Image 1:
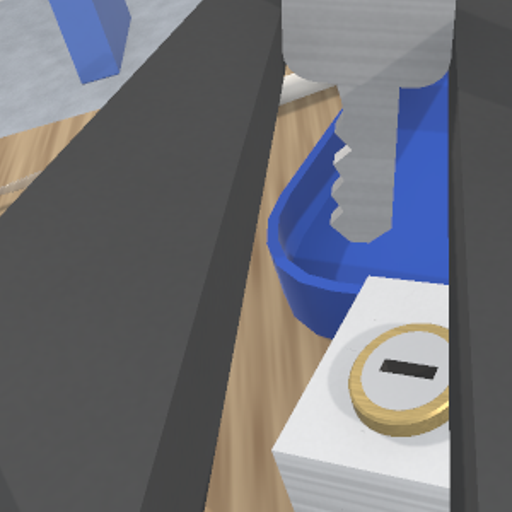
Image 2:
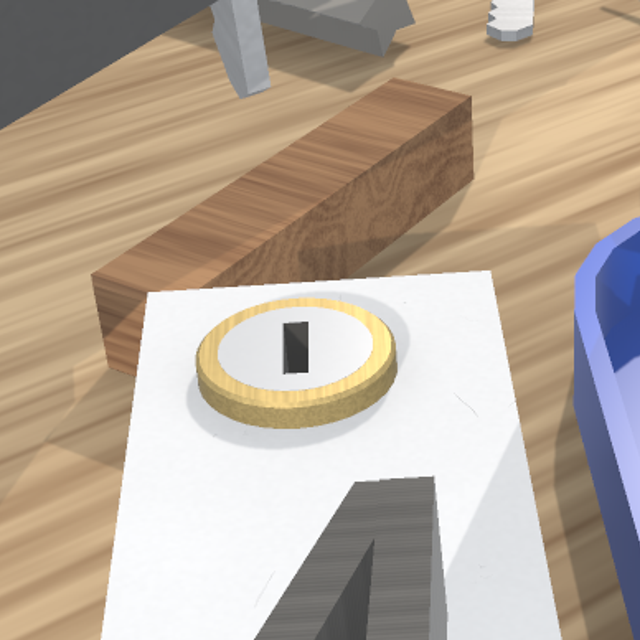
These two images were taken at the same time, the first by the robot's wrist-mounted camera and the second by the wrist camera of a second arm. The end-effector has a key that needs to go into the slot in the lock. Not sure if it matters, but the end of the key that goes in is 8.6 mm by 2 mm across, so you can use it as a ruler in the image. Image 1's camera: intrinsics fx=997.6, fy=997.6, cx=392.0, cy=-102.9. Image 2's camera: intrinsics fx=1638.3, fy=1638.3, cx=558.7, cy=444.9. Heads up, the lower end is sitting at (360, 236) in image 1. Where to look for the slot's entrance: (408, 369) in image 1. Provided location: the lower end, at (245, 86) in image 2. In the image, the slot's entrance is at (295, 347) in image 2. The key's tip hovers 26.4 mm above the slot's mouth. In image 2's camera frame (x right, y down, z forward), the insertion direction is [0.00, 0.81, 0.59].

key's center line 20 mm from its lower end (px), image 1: (364, 126)
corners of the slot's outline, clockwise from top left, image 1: (384, 358), (438, 367), (433, 380), (378, 371)
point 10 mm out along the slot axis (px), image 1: (393, 317)
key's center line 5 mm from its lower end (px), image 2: (237, 40)
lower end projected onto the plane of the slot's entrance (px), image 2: (276, 347)
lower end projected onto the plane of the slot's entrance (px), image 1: (403, 378)
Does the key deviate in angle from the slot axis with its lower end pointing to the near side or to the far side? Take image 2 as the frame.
far side
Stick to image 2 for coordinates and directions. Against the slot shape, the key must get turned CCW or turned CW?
CW
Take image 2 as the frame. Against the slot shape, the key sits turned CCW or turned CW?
CCW
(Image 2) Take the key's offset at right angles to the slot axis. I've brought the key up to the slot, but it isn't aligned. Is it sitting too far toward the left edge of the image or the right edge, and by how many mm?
The left edge, 1.7 mm
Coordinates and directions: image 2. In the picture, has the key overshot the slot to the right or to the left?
It has overshot to the left.
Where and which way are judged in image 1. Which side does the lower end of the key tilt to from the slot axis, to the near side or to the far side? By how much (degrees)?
12° to the far side
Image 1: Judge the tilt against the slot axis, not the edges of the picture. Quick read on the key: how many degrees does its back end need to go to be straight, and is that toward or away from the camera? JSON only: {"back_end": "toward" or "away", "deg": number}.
{"back_end": "away", "deg": 12}
